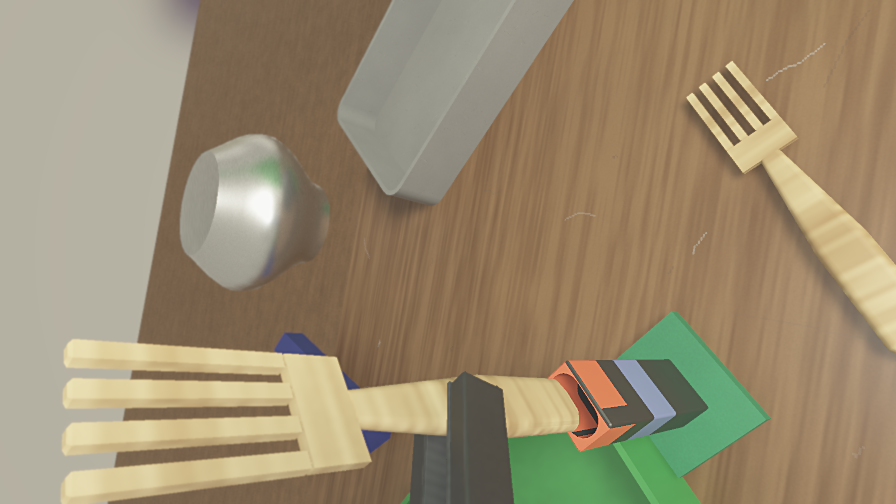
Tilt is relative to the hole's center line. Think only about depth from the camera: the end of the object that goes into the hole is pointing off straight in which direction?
Away from the camera
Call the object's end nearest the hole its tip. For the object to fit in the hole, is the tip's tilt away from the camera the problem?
Yes
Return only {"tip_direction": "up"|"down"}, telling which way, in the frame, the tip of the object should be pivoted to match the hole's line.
{"tip_direction": "up"}
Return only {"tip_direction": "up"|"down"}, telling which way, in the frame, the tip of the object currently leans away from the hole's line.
{"tip_direction": "down"}
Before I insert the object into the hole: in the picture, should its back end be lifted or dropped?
Dropped
